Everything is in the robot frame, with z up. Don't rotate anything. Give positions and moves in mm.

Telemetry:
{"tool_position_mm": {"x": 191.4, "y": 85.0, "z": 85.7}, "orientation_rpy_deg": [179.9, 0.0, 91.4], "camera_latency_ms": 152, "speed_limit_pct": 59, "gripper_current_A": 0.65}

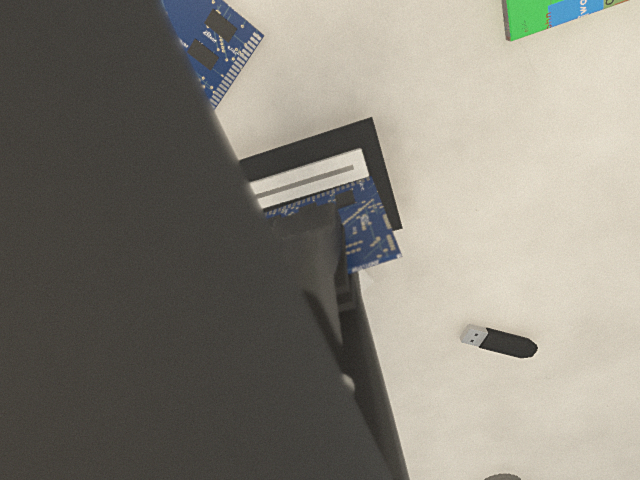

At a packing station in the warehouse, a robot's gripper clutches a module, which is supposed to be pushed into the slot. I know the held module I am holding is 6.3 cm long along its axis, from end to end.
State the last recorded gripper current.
0.65 A
